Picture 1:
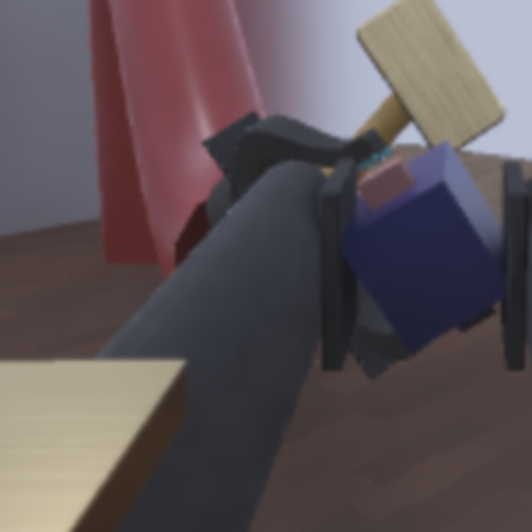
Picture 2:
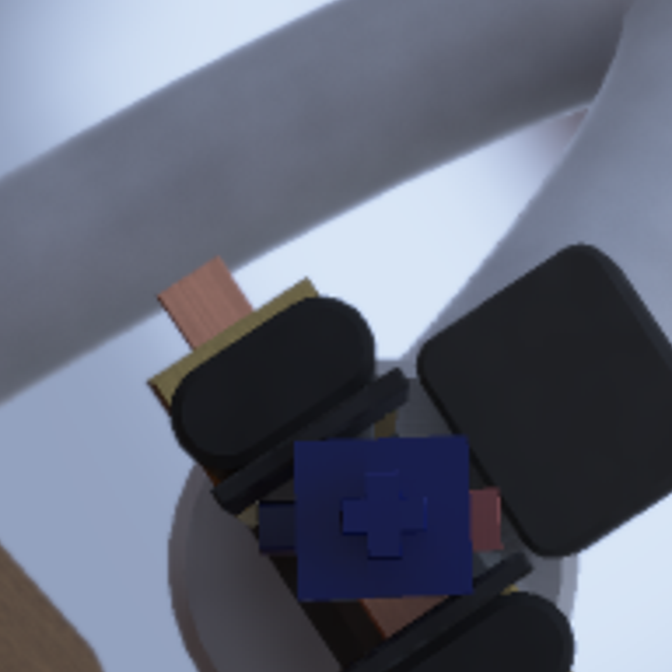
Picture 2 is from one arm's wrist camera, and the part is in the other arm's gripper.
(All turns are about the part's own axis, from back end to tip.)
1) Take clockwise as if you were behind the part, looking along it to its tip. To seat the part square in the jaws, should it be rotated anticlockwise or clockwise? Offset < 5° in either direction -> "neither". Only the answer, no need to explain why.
clockwise
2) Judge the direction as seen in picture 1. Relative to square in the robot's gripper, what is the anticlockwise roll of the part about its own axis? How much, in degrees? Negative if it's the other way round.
32
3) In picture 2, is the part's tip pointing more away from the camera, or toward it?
toward
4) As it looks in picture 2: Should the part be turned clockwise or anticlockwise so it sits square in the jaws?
anticlockwise
